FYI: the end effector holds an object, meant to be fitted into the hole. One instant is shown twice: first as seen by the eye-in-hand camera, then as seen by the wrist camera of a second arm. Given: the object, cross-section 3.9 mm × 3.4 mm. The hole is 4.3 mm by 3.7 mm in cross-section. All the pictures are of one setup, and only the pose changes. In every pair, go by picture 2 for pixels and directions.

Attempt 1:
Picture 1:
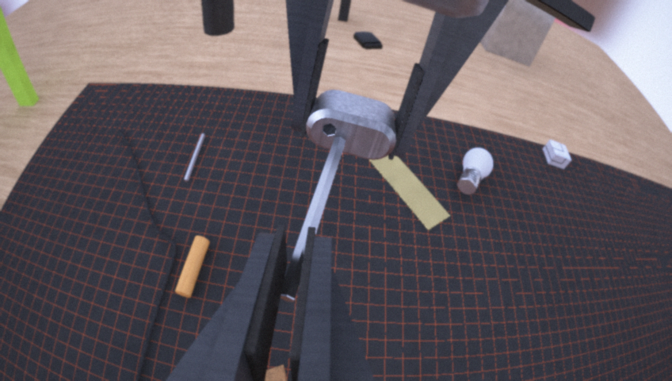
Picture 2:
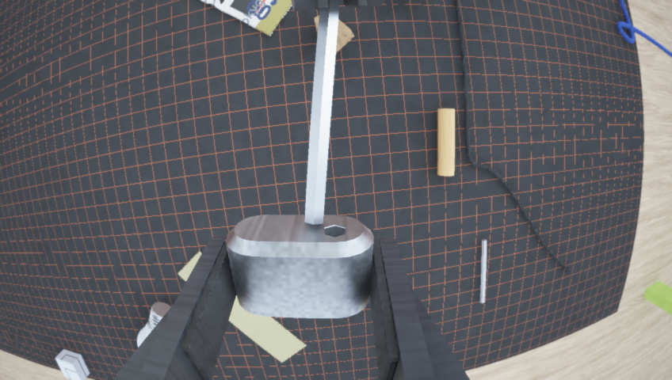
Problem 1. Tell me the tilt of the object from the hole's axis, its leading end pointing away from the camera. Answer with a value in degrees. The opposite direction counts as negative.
-9
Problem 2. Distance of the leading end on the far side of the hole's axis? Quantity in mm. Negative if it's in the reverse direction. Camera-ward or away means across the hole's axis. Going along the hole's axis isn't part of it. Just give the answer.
3
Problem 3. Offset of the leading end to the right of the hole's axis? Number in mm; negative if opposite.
-4
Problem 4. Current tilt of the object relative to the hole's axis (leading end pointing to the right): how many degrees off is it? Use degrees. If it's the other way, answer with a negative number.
-5
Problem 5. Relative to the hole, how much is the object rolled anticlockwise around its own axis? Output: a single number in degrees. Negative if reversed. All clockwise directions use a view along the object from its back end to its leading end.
2
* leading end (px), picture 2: x=313, y=221
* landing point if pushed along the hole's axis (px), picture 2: x=314, y=223

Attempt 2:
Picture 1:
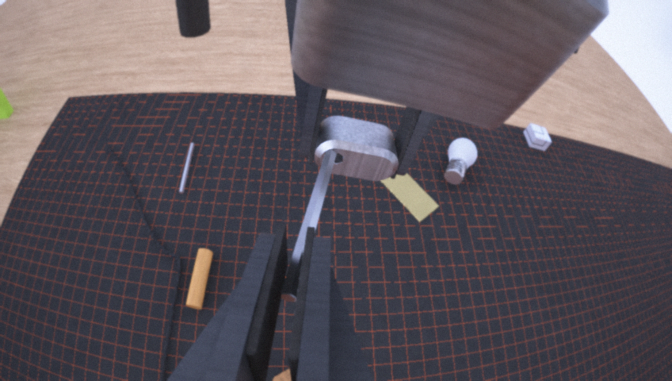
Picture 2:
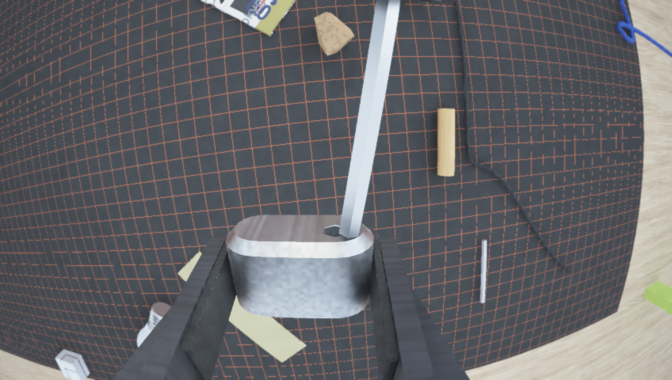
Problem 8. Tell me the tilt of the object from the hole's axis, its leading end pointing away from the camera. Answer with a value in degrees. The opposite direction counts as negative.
2
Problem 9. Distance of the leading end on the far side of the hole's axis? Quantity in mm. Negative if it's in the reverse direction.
-2
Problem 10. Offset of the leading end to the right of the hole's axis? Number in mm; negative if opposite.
2
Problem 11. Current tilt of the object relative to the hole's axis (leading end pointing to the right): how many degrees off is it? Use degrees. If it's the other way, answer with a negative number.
-8
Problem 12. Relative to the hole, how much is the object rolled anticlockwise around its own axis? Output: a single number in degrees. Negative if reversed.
-4
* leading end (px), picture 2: x=348, y=233
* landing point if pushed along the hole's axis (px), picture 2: x=348, y=235

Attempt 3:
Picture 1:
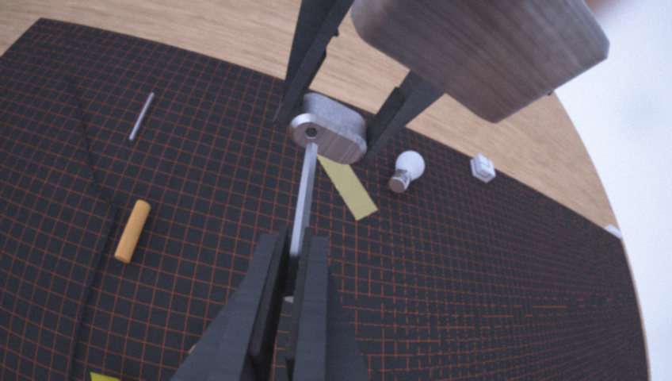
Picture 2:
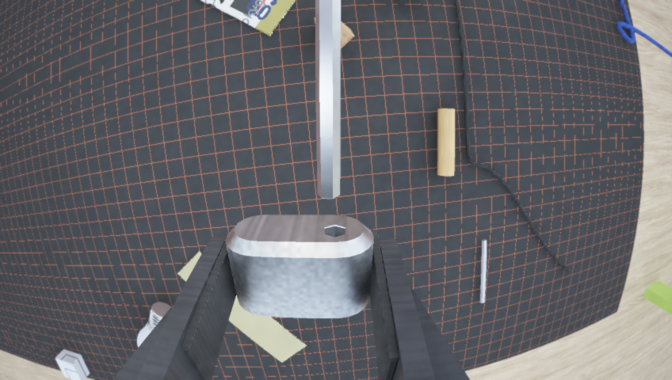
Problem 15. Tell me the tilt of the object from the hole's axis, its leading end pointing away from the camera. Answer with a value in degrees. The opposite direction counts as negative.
0
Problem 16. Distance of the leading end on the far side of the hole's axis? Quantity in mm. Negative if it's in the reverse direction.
0
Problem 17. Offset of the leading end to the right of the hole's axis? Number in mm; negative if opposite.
-1
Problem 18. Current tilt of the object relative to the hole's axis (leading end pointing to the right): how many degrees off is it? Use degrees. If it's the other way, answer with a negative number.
0
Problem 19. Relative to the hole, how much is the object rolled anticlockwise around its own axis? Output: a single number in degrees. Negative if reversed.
22
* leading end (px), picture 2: x=328, y=195
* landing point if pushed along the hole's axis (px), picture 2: x=329, y=230

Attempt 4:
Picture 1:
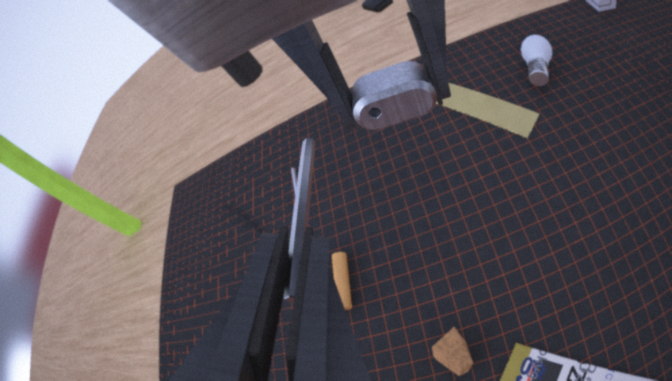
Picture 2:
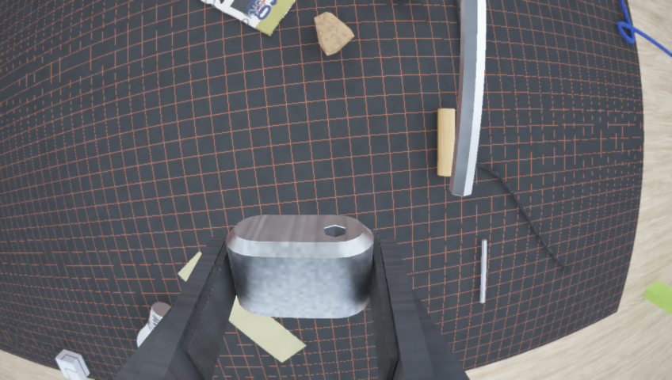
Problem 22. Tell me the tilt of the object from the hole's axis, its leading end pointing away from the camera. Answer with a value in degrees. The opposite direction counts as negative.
0
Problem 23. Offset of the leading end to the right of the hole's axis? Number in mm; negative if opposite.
21
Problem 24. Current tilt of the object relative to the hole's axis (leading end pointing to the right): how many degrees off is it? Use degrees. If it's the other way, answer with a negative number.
0
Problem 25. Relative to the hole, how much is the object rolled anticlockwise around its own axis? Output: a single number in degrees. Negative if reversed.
-3
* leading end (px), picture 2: x=459, y=192
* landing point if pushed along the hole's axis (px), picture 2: x=452, y=238

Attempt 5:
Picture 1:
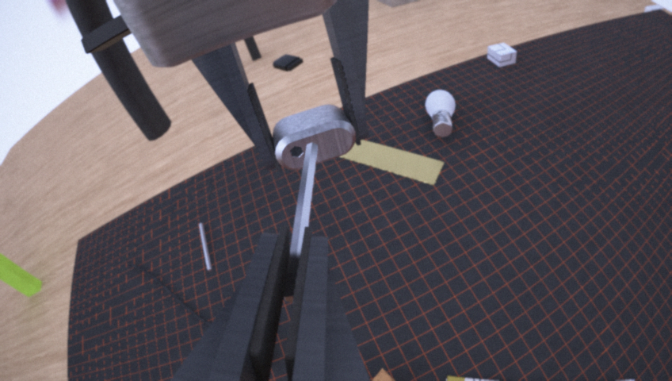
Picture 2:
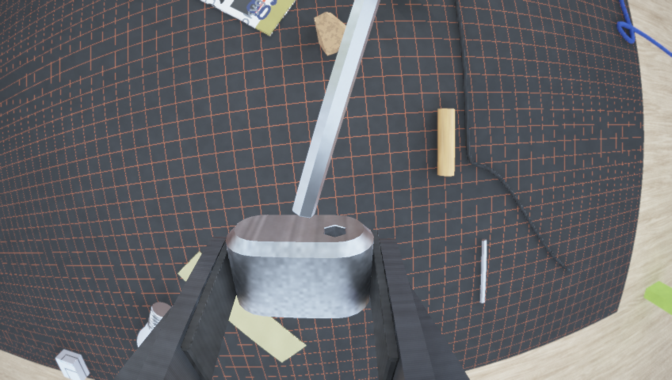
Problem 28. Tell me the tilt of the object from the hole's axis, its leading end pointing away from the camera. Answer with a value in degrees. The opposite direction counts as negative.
-4
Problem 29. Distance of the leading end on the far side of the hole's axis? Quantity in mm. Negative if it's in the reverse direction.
-2
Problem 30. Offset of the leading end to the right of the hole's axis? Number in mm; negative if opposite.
-5
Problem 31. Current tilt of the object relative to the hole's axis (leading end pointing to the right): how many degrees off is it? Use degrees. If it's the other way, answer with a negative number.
-17
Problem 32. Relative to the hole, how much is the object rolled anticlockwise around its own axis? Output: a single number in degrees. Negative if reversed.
-15
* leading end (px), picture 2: x=303, y=213
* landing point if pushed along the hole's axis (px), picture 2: x=304, y=238
